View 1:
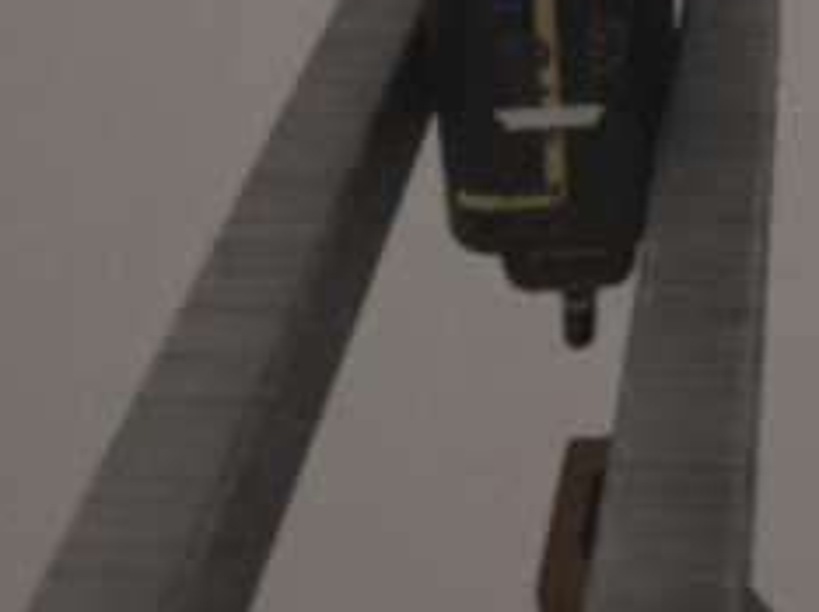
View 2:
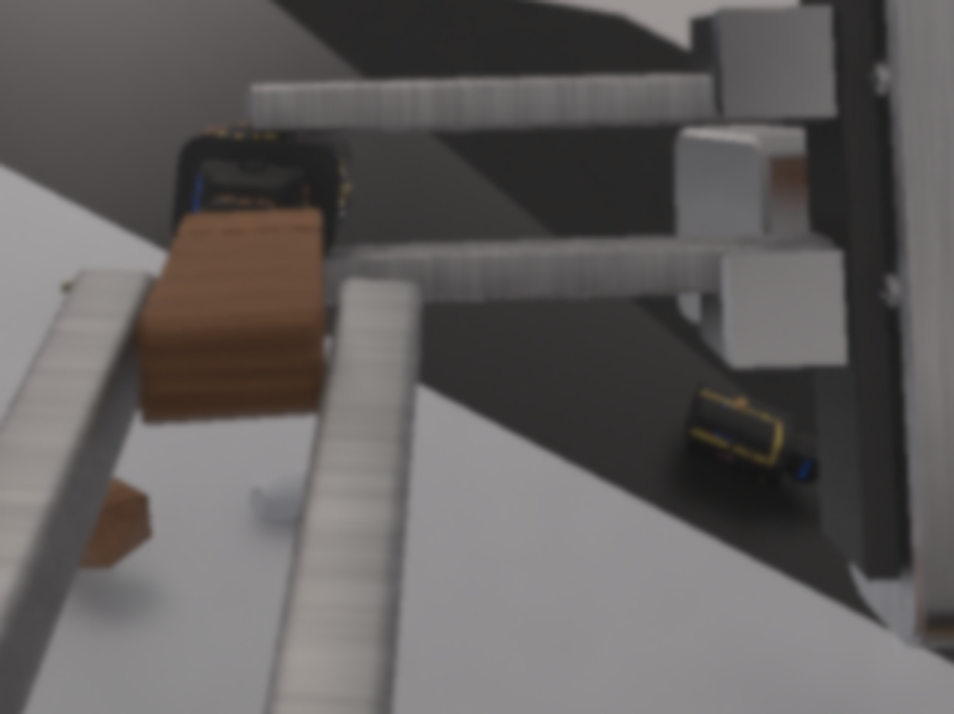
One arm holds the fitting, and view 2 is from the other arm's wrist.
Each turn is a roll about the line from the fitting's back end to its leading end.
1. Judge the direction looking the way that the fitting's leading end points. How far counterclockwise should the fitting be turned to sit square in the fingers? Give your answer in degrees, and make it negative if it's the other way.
-6

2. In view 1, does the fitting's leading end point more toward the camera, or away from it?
Away

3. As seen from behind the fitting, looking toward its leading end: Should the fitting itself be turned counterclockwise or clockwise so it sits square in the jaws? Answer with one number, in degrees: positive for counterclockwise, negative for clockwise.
-6

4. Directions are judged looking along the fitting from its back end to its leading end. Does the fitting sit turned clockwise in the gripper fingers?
No

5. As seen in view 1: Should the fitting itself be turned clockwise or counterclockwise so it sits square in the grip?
Clockwise
